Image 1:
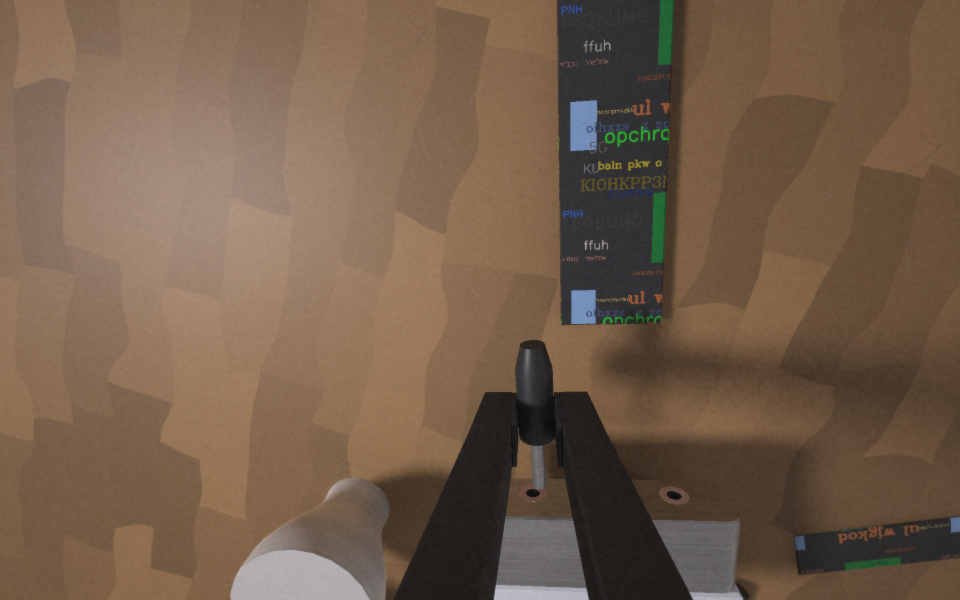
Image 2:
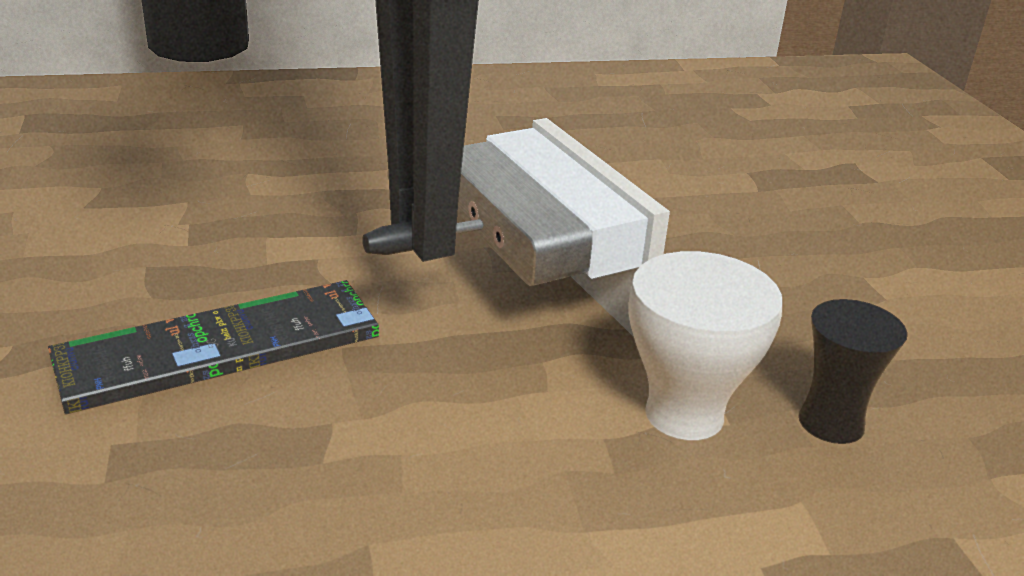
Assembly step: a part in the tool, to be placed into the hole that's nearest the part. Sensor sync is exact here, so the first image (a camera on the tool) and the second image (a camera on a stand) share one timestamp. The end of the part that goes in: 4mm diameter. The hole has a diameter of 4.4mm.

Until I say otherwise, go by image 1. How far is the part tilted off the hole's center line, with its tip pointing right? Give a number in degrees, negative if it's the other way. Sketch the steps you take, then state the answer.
Tip at x=539, y=486
30 mm back along its center line: x=535, y=399
If it were straight, that would be at x=537, y=396
The difference has a component of 2.5 px left
At about 3.48 px/mm, that's 2.5 / 3.48 = 0.7 mm
Its tail end leans asin(0.7 / 30) = 1° that way, so its tip points right
Final answer: 1
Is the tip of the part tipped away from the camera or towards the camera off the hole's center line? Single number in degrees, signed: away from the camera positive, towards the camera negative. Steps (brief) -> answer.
If it were straight, the part would be seen about 55° from end-on
It's seen about 52° from end-on
Its tail end leans 55 - 52 = 3° towards the camera, so its tip points away from the camera
Final answer: 3
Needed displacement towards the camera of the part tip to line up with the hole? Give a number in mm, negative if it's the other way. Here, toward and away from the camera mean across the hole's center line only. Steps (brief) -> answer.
Image 1: tip at x=539, y=486, hole at x=532, y=493
Image 2: tip at x=481, y=224, hole at x=498, y=236
Let g be the gap along the axis, d the offset away from image 1's camera, and s the offset to the right in image 1
s ≈ 2.3 mm
In image 1 it looks 1.8 mm out along the axis: 0.81 g + 0.59 d = 1.8
In image 2 it looks -6.0 mm across the axis (down is positive): 0.84 d - 0.54 s = -6.0
Solving: g = 6.3 mm, d = -5.7 mm
Final answer: -5.7
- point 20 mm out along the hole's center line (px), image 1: x=531, y=436
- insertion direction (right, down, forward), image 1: [0.05, 0.97, 0.24]
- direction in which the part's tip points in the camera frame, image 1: [0.08, 0.95, 0.29]
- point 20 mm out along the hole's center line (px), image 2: x=451, y=247
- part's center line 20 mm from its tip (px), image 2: x=433, y=232
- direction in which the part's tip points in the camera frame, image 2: [0.87, -0.18, 0.47]
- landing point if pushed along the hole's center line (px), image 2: x=496, y=221
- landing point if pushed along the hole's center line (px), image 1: x=540, y=504
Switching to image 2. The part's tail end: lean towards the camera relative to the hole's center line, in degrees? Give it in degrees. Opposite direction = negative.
3
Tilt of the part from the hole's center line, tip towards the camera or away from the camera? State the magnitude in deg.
3° away
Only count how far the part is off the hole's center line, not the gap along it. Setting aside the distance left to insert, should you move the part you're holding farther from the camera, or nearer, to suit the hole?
Farther
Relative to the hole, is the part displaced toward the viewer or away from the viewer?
Toward the viewer
